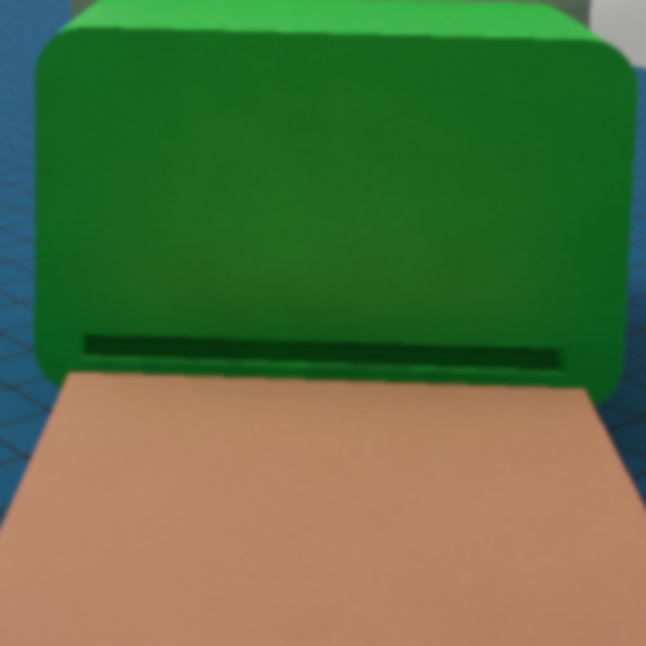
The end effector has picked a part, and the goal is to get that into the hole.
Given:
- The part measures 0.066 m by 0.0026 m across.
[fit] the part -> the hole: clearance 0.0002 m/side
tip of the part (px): (325, 390)
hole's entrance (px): (322, 354)
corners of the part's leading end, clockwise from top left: (72, 372), (581, 389), (580, 408), (71, 391)
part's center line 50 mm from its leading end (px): (333, 597)
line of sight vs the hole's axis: 20.4°
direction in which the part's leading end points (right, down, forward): [0.03, -0.12, 0.99]
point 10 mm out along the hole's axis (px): (324, 381)
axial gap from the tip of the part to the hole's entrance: 12.8 mm
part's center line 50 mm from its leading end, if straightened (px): (334, 595)
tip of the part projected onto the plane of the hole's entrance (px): (323, 354)
